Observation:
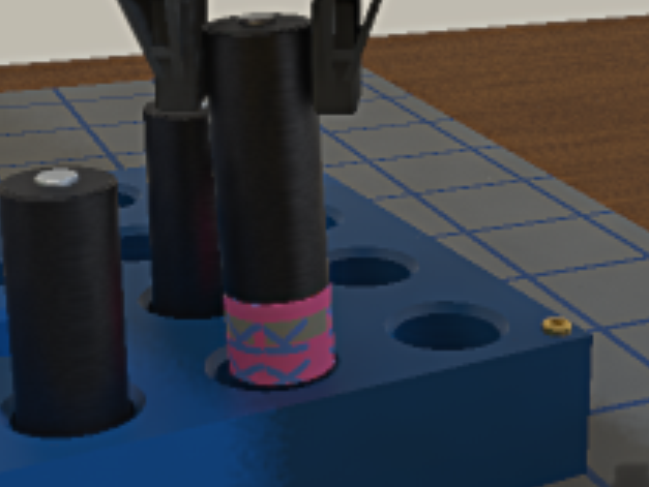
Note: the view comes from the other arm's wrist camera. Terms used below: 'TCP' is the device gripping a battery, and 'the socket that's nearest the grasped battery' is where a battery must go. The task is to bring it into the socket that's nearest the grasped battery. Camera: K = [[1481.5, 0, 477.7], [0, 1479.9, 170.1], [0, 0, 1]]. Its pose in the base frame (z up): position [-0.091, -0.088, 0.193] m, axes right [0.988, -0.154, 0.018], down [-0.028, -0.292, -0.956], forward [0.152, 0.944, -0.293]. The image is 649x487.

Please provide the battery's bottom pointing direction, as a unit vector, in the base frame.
[0.05, -0.01, -1.00]
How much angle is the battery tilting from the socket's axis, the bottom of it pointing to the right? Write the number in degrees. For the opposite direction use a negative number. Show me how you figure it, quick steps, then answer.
Bottom at (282, 364)
50 mm back along its center line: (264, 125)
If it were straight, that would be at (277, 125)
The difference has a component of 12.5 px to the left
At about 5.27 px/mm, that's 12.5 / 5.27 = 2.4 mm
Its top leans asin(2.4 / 50) = 3° that way, so its bottom points to the right
So: 3
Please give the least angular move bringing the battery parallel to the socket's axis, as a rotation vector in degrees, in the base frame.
[0, 3, 0]
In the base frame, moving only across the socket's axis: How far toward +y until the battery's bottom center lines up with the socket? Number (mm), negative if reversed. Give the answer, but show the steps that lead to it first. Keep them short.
Move to the right ≈ -2.0 mm, along [1.00, -0.02, 0.00]
Move away from the viewer ≈ 2.4 mm, along [0.02, 1.00, 0.00]
y: -2.0 × -0.02 + 2.4 × 1.0 = 2.4 mm
So: 2.4
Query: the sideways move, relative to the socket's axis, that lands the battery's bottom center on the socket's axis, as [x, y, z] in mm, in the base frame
[-2.0, 2.4, 0.0]
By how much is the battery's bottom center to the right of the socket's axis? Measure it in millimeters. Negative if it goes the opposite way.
2.0
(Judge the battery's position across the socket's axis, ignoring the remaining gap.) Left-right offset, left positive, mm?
-2.0 mm
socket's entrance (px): (272, 362)
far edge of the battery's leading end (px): (282, 343)
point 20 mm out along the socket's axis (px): (270, 270)
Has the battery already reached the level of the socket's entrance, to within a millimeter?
yes
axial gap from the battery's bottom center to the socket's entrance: 0.6 mm
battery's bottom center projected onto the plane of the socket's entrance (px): (282, 367)
